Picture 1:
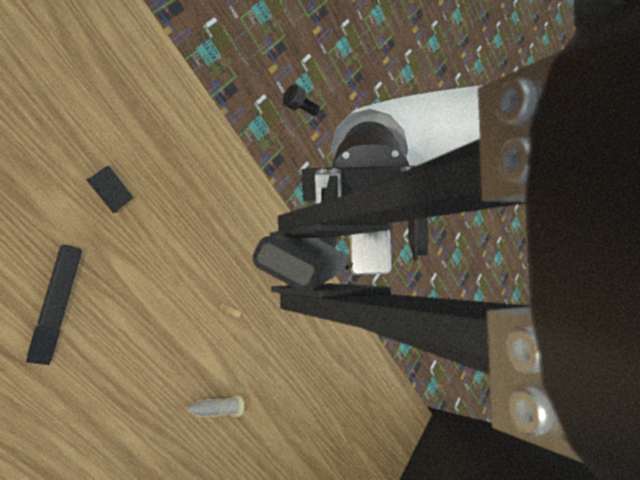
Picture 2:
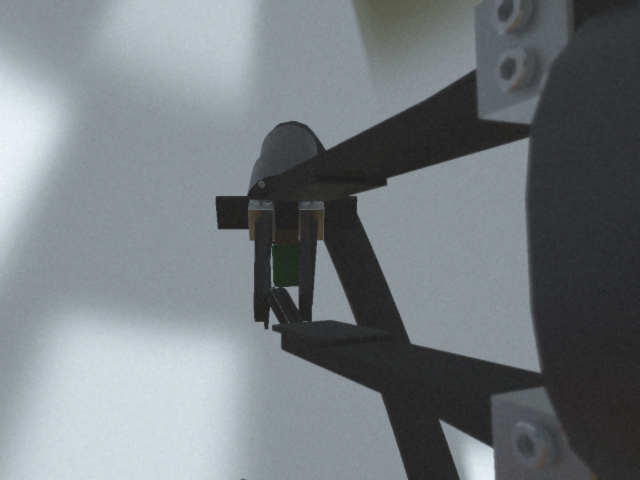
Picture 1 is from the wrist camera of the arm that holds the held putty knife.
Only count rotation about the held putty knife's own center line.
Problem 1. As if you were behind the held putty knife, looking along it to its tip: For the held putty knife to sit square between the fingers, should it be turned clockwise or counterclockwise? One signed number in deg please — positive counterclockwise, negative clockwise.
29
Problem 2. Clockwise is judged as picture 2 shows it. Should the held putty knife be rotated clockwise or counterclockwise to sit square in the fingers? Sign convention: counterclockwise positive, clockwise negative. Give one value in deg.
-29
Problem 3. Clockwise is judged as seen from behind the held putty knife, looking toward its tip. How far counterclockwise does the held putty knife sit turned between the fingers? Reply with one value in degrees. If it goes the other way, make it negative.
-29
